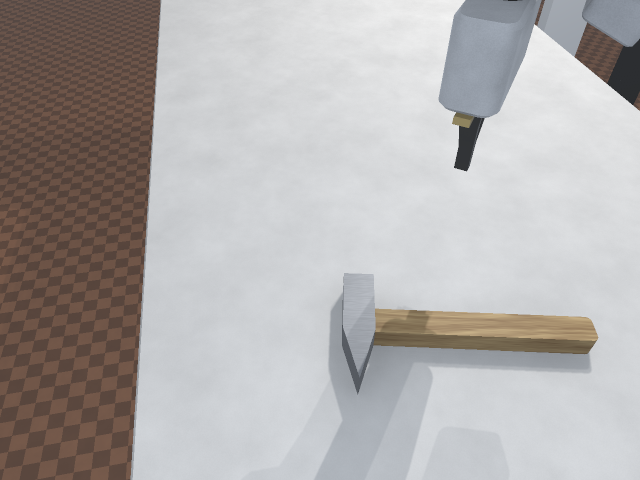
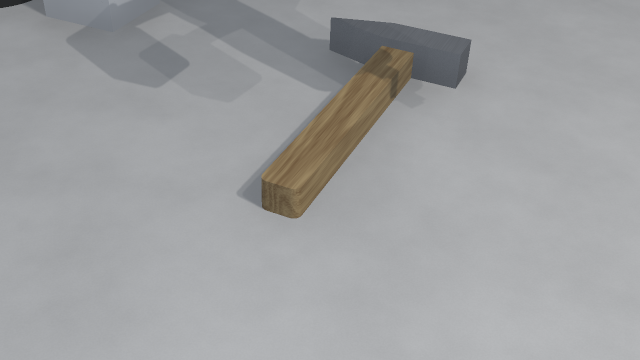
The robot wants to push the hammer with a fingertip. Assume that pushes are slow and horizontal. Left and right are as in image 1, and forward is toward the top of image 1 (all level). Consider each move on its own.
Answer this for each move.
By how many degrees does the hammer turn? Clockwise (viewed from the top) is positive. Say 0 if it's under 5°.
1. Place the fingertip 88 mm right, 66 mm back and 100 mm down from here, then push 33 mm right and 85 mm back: 10
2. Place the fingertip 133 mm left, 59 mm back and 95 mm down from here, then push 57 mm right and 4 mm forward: 28
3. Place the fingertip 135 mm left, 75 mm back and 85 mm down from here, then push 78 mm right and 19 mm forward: 44
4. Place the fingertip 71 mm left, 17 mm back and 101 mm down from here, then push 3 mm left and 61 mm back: 0
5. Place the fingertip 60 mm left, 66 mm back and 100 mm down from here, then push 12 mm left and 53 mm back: 36
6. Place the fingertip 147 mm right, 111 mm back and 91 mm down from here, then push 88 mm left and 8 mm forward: 0
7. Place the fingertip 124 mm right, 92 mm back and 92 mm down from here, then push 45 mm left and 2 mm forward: 0
